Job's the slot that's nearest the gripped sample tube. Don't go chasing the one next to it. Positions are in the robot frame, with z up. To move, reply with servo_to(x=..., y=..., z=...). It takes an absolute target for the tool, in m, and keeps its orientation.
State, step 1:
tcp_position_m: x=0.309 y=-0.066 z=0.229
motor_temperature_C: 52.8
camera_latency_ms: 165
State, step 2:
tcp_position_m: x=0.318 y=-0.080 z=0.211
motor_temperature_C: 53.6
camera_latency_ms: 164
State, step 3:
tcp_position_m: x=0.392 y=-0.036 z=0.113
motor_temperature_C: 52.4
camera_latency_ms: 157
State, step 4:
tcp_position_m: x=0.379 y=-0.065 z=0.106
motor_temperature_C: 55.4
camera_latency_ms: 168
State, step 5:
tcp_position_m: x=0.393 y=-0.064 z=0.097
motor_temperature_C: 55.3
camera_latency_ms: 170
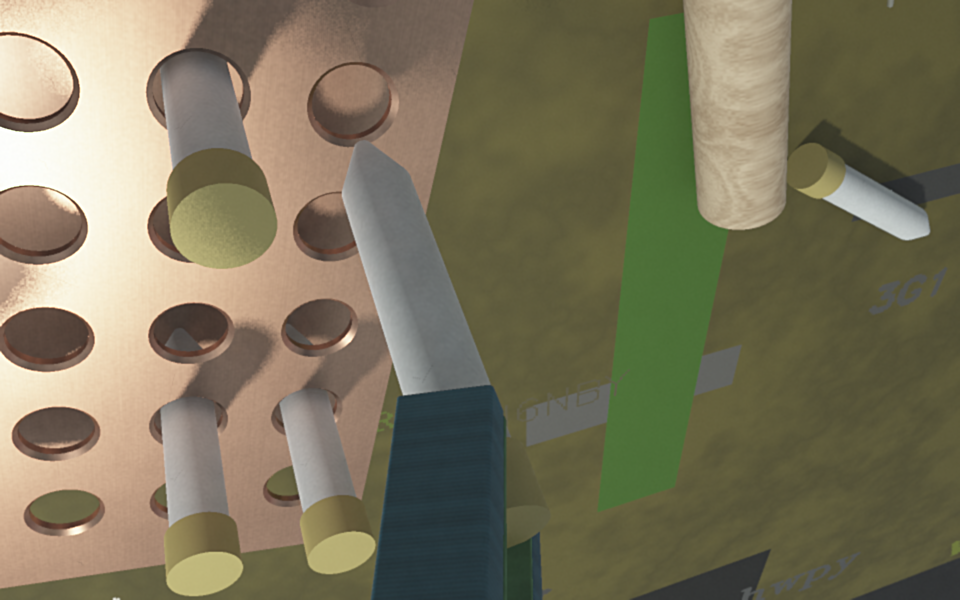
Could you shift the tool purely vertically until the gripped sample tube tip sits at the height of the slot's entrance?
servo_to(x=0.393, y=-0.064, z=0.084)
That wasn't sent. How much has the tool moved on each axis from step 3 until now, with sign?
x=0.001 y=-0.028 z=-0.016
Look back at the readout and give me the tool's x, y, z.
x=0.393 y=-0.064 z=0.097
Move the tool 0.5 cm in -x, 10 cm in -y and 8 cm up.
servo_to(x=0.388, y=-0.164, z=0.177)
